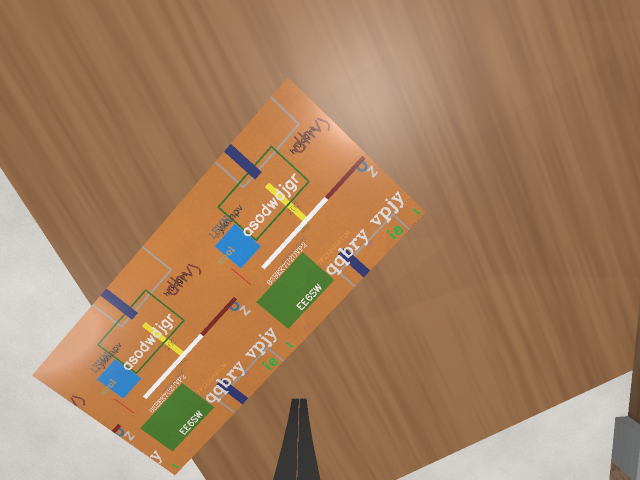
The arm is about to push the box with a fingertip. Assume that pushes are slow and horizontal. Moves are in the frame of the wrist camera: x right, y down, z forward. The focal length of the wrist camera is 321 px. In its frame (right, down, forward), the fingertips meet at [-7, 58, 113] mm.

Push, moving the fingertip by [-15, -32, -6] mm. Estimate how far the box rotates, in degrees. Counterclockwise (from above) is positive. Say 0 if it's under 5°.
0

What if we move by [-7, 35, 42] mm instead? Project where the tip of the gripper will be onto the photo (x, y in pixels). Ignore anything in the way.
[289, 432]
